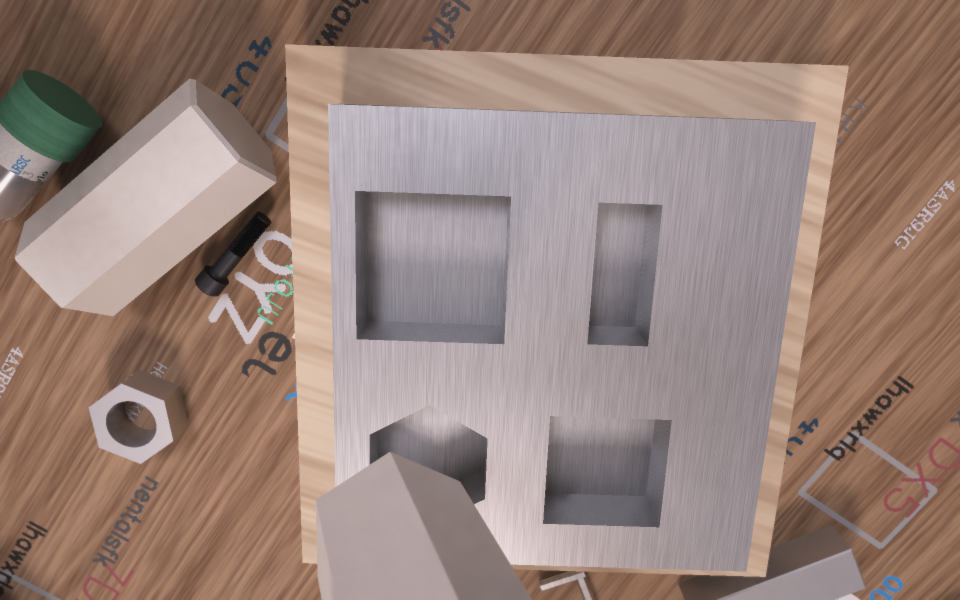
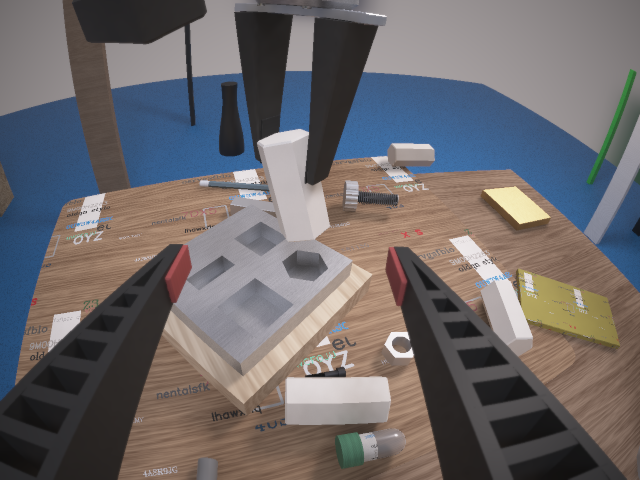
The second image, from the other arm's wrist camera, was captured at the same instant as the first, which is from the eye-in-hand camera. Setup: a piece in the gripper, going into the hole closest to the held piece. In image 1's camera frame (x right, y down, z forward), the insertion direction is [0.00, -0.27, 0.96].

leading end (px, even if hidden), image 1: [388, 525]
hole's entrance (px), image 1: [428, 467]
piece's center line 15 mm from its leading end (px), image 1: [402, 562]
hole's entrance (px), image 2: [305, 265]
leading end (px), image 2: [305, 230]
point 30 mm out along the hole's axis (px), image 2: [306, 238]
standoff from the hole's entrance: 47.9 mm
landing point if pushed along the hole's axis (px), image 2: [302, 275]
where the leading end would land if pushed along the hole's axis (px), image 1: [408, 433]
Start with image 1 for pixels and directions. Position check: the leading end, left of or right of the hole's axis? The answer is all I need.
left
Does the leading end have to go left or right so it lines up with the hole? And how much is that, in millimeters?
7.5 mm right
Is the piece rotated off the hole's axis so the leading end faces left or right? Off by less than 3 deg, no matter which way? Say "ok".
left
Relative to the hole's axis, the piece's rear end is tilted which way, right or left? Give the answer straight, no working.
right
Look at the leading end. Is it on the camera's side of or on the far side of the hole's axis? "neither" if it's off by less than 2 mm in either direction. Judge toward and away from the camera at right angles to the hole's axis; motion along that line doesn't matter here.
camera's side
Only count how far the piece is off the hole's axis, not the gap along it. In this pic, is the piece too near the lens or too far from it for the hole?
Too near
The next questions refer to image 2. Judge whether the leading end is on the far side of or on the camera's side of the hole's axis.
camera's side
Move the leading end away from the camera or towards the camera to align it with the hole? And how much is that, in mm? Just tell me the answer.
12.3 mm away
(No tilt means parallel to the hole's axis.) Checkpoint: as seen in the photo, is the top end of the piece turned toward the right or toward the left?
left
